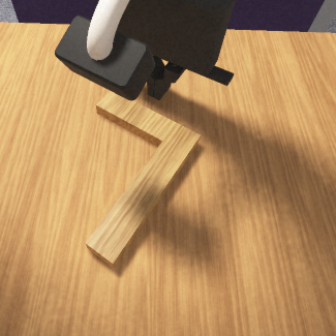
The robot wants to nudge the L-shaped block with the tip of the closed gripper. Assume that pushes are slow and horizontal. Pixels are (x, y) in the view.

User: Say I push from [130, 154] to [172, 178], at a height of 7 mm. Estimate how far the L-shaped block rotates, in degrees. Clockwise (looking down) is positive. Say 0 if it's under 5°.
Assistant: 0
